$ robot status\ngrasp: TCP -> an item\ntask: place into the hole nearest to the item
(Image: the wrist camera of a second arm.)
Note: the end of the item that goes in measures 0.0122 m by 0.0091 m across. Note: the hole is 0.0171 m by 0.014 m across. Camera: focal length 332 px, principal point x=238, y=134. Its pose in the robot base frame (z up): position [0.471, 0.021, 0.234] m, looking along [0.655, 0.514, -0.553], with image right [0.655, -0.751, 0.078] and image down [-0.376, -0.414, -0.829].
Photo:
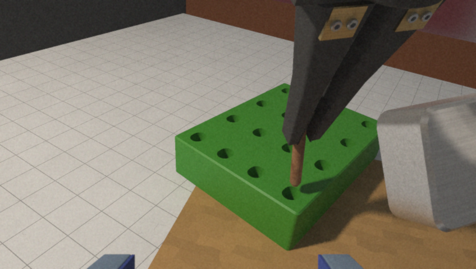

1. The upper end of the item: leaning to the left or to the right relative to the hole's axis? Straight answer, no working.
left
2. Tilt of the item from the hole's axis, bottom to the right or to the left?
right
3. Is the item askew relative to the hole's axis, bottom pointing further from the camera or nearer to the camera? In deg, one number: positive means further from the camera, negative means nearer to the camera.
-1
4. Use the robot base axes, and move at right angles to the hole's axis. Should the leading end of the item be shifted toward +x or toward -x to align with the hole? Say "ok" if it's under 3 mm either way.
ok
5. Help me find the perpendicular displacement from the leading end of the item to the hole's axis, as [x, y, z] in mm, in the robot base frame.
[-2.1, 0.5, 0.0]
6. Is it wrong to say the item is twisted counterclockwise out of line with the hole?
No
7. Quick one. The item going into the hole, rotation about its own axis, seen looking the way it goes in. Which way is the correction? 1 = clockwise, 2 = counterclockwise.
1
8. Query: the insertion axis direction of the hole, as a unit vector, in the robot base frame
[0.00, 0.00, -1.00]
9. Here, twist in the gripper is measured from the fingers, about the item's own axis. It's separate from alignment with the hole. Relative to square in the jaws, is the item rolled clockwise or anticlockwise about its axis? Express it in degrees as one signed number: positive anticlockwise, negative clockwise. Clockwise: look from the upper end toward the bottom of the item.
-29
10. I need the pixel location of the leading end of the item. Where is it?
x=295, y=183
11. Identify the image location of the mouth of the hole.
x=291, y=193
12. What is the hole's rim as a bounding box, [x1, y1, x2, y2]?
[281, 186, 300, 200]
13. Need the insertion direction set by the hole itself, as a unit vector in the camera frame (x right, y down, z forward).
[-0.08, 0.83, 0.55]
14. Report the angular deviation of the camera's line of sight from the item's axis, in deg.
51°
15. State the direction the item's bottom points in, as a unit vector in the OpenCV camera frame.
[0.01, 0.85, 0.52]
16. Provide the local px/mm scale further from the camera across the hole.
0.8
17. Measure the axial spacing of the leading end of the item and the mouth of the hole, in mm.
9.1 mm
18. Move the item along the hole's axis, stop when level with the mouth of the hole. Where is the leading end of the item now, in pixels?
x=293, y=192
